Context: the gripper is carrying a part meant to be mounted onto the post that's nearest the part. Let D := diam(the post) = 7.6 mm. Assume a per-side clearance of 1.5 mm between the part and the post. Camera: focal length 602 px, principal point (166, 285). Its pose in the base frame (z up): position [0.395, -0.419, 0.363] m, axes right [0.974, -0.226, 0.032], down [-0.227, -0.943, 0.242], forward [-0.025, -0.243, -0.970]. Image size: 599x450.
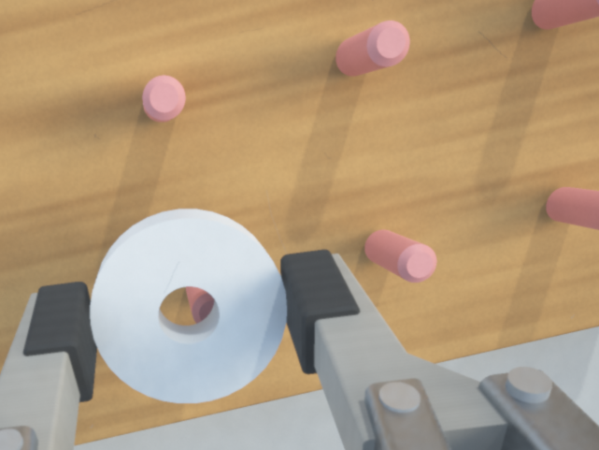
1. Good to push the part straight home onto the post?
Not yet. Tilt the part's rear end 3° toward the viewer, pivoting on its leading end. Move the part 4 mm to the right and 5 mm away from the viewer. Then guide it straight on.
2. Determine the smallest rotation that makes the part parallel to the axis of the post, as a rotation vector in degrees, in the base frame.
[-4, 2, 0]
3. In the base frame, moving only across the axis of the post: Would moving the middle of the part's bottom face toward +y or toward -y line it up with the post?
-y
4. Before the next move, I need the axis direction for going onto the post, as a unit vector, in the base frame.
[0.00, 0.00, -1.00]
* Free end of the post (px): (212, 313)
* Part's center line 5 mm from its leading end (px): (187, 308)
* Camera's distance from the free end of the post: 11.6 cm
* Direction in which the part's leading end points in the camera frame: [-0.02, -0.31, 0.95]
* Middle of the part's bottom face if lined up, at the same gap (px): (214, 318)
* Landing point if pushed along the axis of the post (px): (185, 294)
